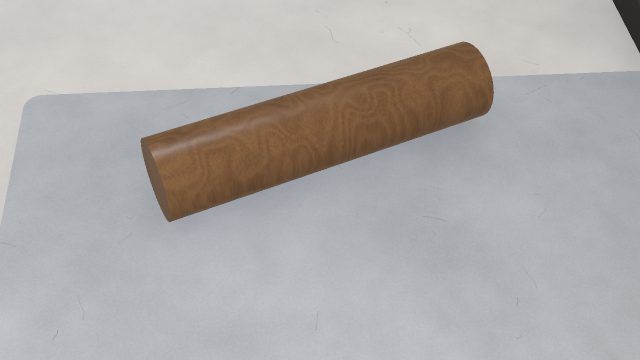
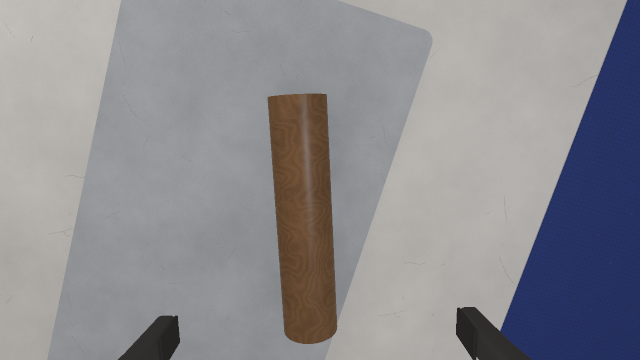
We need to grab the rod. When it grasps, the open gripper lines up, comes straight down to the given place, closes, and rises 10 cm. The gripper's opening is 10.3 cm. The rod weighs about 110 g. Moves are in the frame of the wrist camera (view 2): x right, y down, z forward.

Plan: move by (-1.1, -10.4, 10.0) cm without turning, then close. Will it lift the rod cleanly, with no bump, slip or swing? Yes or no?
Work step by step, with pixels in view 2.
Open fingertips: (222, 103) and (381, 100)
Their height above the table: 1.9 cm
Way in: clear.
The fingers overlap it by 1.9 cm from their tips.
Width at the pads: 3.7 cm
Once gripped, the pads press on it about 5° from head-on.
Weight: about 110 g
Center of mass: (304, 218), 7.9 cm horizontally from the middle of where it's gripped
The pads can hold that.
Answer: Yes
